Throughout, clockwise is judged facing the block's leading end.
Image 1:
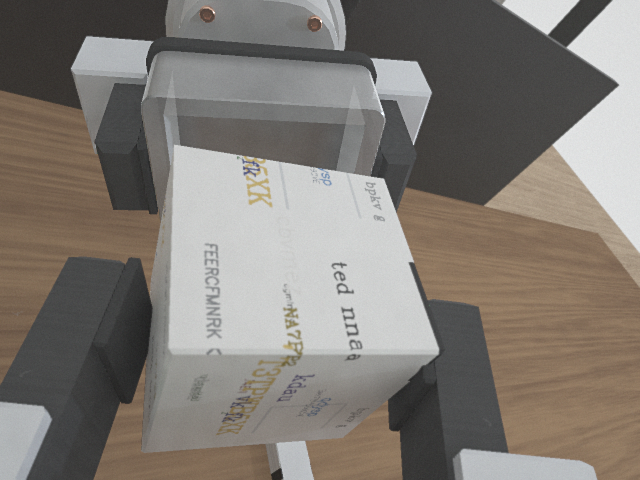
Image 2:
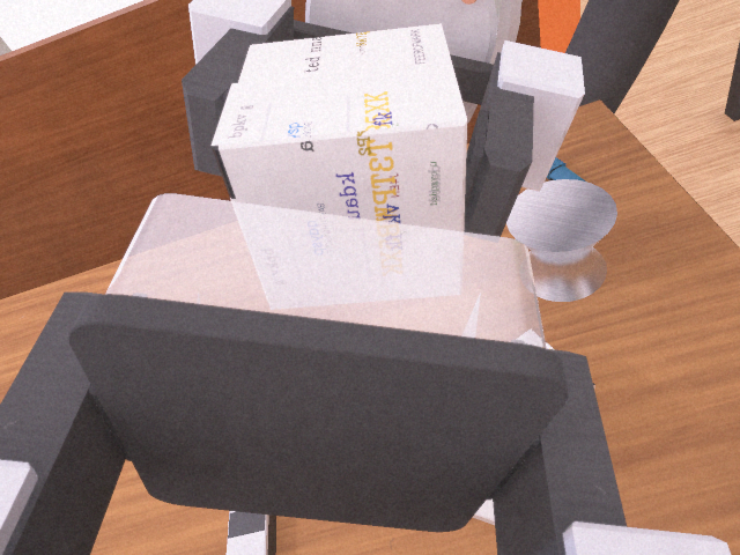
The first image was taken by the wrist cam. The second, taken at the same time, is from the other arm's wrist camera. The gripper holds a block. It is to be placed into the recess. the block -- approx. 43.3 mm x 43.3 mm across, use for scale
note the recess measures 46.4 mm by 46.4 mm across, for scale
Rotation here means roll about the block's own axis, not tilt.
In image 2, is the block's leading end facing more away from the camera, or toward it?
Toward

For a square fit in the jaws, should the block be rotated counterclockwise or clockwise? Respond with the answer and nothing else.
Clockwise

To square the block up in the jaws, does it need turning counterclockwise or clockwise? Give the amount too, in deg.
13.3° clockwise
